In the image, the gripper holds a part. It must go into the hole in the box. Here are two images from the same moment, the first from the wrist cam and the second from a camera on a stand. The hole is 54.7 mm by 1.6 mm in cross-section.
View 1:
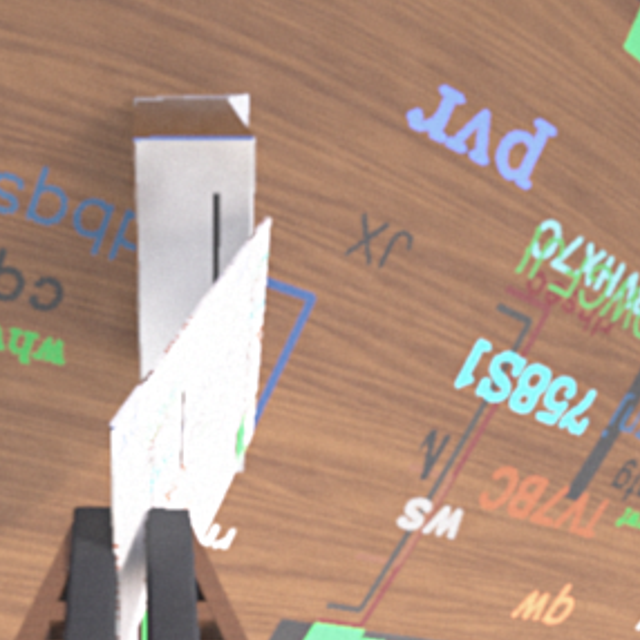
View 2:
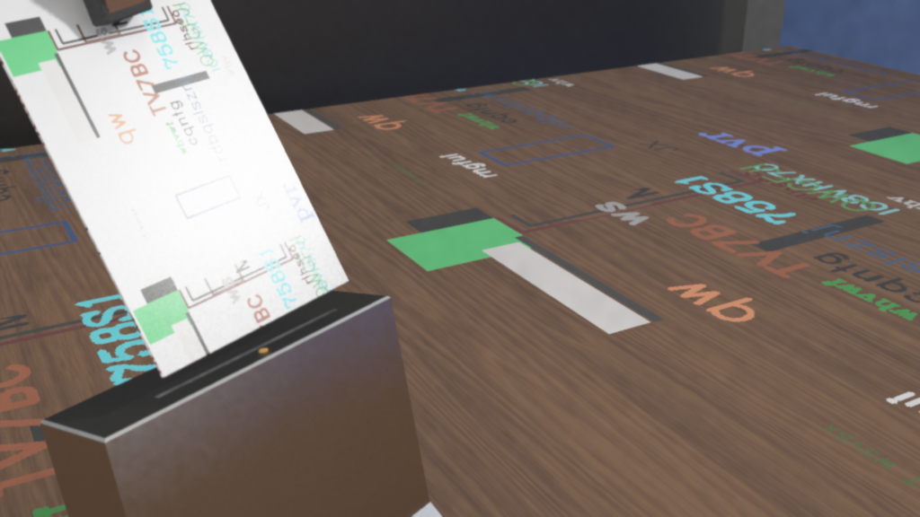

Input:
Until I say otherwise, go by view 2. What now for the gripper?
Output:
Tilt the part's back end 13.3 degrees right and 15.3 degrees to the near side, pivoting on its tip. Roll it 2.1 degrees counterclockwise, as seen from its back end. Shift the part 3.3 mm left and 8.8 mm to the far side. Then slide it straight in.
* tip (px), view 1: [258, 332]
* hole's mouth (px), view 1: [215, 308]
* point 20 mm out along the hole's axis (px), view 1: [222, 344]
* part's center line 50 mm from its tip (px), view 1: [192, 450]
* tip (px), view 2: [263, 325]
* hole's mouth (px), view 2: [253, 349]
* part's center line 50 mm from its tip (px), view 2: [162, 124]
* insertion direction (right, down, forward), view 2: [0.16, 0.95, 0.27]
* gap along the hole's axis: 7.9 mm
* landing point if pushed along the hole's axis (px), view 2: [270, 358]
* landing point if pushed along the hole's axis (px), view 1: [254, 318]
